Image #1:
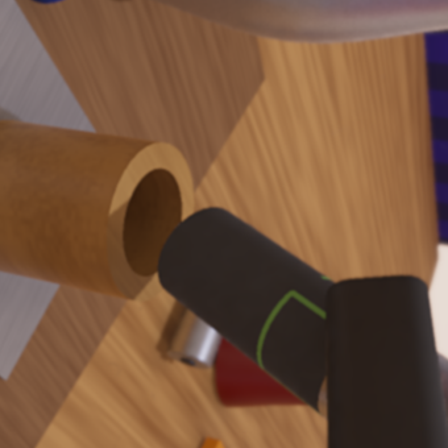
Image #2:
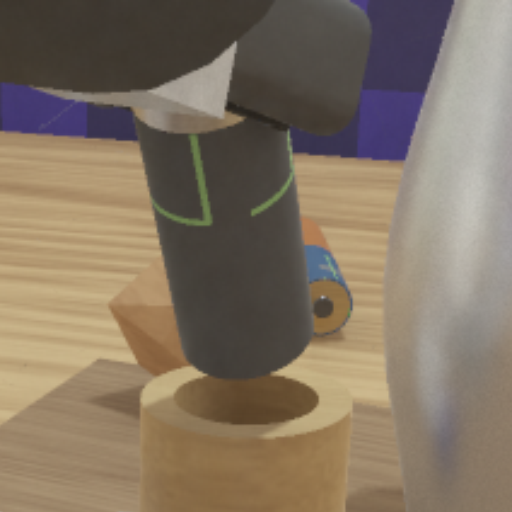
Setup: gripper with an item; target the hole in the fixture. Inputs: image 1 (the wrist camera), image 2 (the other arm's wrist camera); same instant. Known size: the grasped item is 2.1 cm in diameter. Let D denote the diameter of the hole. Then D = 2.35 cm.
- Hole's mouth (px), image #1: (154, 222)
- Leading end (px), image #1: (198, 251)
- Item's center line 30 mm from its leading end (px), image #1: (299, 325)
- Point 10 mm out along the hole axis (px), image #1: (196, 230)
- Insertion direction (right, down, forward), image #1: [-0.94, -0.17, 0.28]
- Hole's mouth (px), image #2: (246, 397)
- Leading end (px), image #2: (247, 334)
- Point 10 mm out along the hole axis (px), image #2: (248, 337)
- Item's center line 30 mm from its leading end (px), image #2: (220, 176)
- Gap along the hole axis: 1.2 cm
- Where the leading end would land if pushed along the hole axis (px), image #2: (244, 407)
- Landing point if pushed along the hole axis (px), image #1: (147, 241)
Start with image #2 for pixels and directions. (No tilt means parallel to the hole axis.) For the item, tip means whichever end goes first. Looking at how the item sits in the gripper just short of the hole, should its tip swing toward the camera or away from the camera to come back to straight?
Its tip should swing 23° toward the camera.
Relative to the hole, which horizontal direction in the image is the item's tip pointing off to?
Right
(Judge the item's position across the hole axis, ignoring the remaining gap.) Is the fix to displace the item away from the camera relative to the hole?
Yes
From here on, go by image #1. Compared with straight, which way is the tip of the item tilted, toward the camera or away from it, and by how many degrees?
Away from the camera, 16°
